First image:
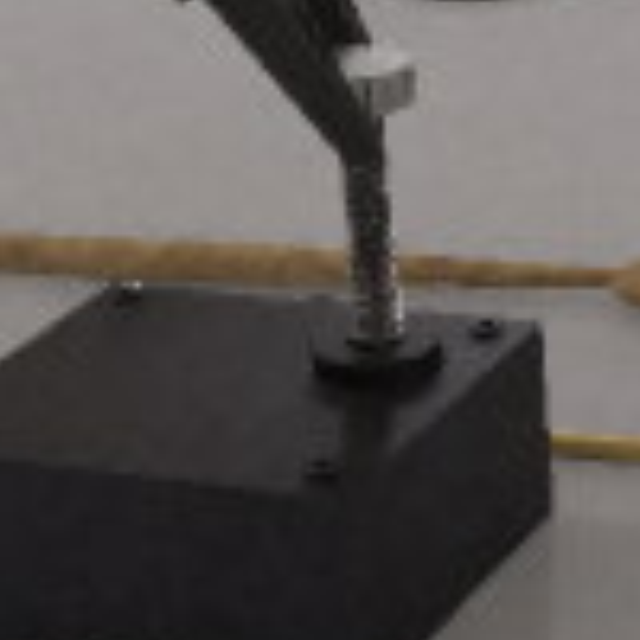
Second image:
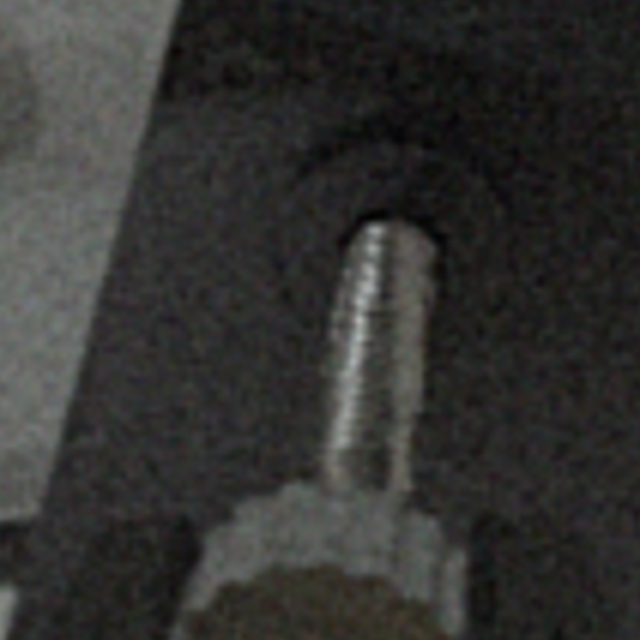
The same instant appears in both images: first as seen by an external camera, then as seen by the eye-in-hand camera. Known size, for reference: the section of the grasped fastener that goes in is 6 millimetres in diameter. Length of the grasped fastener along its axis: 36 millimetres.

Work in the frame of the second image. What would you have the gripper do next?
It's lined up and straight, so slide it straight in.
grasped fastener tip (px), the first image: (378, 335)
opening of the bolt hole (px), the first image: (376, 339)
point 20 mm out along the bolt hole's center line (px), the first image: (363, 189)
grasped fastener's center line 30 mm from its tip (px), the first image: (358, 107)
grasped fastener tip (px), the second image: (392, 258)
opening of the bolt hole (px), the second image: (393, 258)
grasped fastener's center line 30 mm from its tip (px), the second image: (336, 597)
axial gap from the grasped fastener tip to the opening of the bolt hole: 0.6 mm
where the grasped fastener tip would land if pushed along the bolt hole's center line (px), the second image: (393, 254)
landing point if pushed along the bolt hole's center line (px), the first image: (379, 339)
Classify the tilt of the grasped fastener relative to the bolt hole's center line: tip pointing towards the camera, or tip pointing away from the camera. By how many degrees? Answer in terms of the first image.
0°
